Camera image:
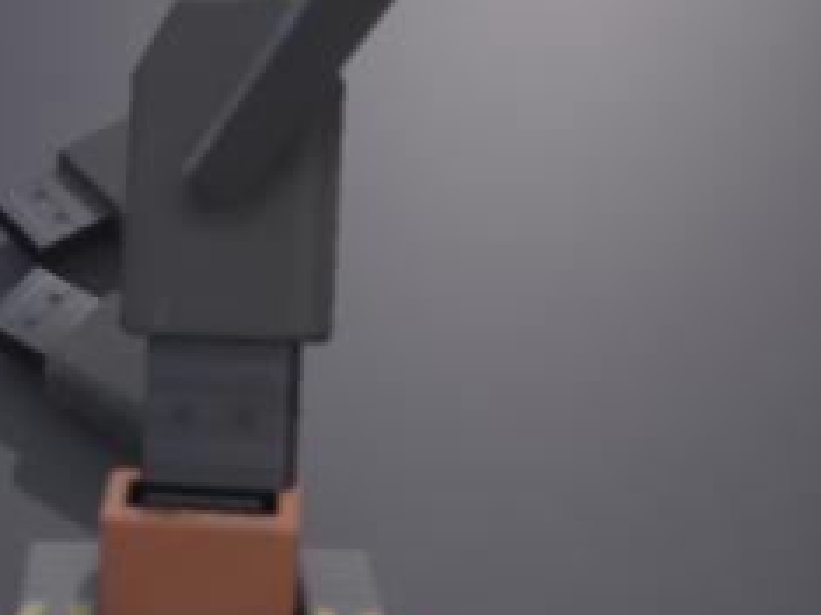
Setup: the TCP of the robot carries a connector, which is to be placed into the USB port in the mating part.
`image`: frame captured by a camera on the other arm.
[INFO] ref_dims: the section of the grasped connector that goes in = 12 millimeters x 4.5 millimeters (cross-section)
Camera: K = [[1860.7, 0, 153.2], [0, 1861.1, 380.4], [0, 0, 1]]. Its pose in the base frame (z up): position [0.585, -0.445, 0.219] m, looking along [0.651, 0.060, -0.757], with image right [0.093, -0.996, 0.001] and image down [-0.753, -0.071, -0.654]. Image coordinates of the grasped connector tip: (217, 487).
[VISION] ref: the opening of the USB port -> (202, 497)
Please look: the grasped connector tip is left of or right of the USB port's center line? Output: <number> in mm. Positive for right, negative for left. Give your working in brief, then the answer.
Tip at (217, 487), USB port at (202, 497)
Gap along the axis ≈ 3.2 mm
Pushed straight in, it lands at (216, 522)
Its miss has a component of 15.0 px right
Scale that way ≈ 12.11 px/mm
Offset = 15.0 / 12.11 = 1.2 mm
Answer: 1.2
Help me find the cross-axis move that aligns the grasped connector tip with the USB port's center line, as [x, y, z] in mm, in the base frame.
[3.8, 1.4, -1.8]
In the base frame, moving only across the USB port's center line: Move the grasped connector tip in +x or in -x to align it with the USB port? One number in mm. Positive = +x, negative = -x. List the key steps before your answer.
Move right ≈ -1.2 mm, along [0.04, -1.00, 0.00]
Move away from the camera ≈ 4.2 mm, along [0.91, 0.04, -0.42]
x: -1.2 × 0.04 + 4.2 × 0.91 = 3.8 mm
Answer: 3.8
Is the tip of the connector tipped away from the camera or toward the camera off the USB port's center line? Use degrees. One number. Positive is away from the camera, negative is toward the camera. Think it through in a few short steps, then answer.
If it were straight, the connector would be seen about 62° from end-on
It's seen about 86° from end-on
Its back end leans 86 - 62 = 24° away from the camera, so its tip points toward the camera
Answer: -24
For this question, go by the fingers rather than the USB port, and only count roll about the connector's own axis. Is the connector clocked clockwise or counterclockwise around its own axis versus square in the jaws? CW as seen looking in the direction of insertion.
Clockwise
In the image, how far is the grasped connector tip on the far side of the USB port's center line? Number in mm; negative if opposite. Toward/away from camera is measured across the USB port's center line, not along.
-4.2
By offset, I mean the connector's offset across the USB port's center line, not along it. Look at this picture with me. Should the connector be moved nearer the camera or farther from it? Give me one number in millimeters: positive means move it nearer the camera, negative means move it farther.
-4.2 mm
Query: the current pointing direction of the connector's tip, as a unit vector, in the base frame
[-0.75, -0.02, -0.66]
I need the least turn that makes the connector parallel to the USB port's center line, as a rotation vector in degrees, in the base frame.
[0, -24, 0]
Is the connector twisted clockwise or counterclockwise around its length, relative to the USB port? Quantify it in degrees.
14 degrees clockwise
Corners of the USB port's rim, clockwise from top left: (130, 478), (278, 487), (276, 516), (124, 506)
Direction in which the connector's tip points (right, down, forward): [-0.05, 1.00, 0.01]
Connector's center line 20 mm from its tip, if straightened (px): (226, 255)
